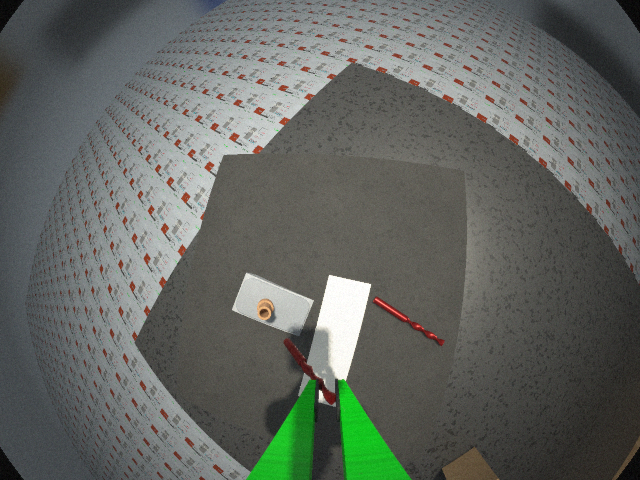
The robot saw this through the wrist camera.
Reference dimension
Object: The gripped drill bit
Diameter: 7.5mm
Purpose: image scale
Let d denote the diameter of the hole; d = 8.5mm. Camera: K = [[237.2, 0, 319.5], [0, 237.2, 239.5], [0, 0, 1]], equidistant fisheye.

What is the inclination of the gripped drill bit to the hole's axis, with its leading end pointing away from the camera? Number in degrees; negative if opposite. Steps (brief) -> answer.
Leading end at [287, 341]
50 mm back along its center line: [306, 367]
If it were straight, that would be at [291, 363]
The difference has a component of 5.9 px away from the camera
At about 1.18 px/mm, that's 5.9 / 1.18 = 5.0 mm
Its back end leans asin(5.0 / 50) = 6° that way, so its leading end points towards the camera
So: -6
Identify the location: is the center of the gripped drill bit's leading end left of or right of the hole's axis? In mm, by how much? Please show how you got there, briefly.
Leading end at [287, 341], hole at [264, 313]
Gap along the axis ≈ 5.1 mm
Pushed straight in, it lands at [286, 339]
Its miss has a component of 21.7 px right
Scale that way ≈ 1.07 px/mm
Offset = 21.7 / 1.07 = 20.3 mm
So: 20.3 mm right
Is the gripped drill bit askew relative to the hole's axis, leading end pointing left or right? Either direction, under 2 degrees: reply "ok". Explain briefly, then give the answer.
Leading end at [287, 341]
50 mm back along its center line: [306, 367]
If it were straight, that would be at [291, 363]
The difference has a component of 15.9 px right
At about 1.36 px/mm, that's 15.9 / 1.36 = 11.7 mm
Its back end leans asin(11.7 / 50) = 14° that way, so its leading end points left
So: Left
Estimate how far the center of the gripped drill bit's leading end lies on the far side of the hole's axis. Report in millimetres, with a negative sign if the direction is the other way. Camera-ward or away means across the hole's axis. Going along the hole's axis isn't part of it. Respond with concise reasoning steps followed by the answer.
Leading end at [287, 341], hole at [264, 313]
Gap along the axis ≈ 5.1 mm
Pushed straight in, it lands at [286, 339]
Its miss has a component of 26.5 px away from the camera
Scale that way ≈ 1.01 px/mm
Offset = 26.5 / 1.01 = 26.2 mm
So: 26.2
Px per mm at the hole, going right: 1.1
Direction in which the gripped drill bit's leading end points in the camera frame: [-0.41, -0.02, 0.91]
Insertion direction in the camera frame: [-0.19, 0.09, 0.98]
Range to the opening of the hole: 22.4 cm
